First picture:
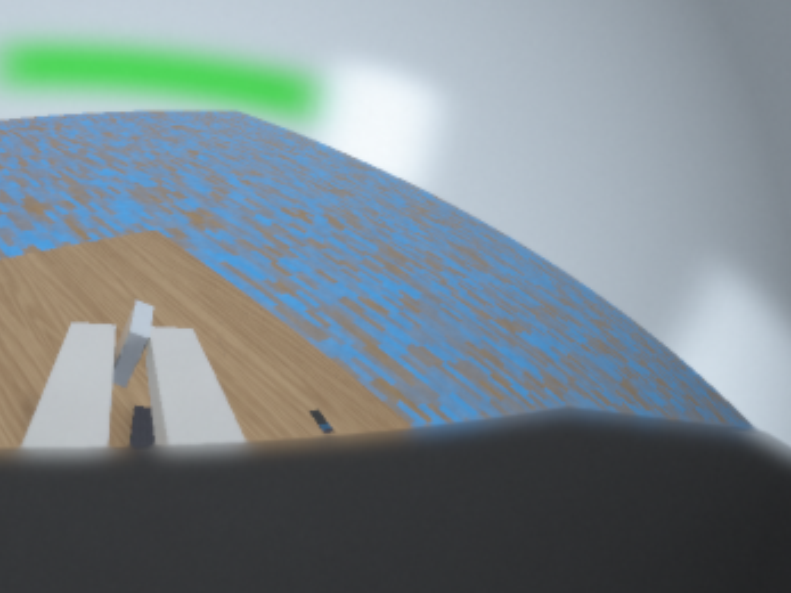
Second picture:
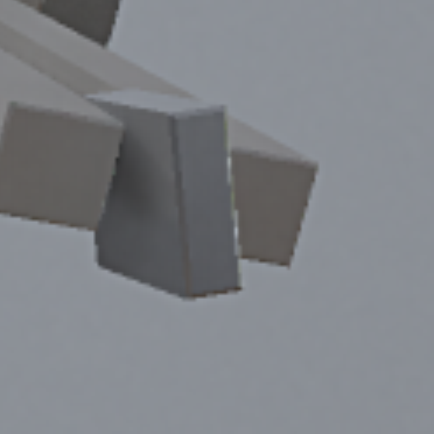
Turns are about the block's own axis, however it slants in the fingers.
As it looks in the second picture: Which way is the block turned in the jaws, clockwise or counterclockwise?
counterclockwise
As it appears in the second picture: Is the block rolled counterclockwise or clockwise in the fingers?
counterclockwise
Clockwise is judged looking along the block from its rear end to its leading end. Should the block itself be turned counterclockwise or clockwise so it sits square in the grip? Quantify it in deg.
counterclockwise, 18°
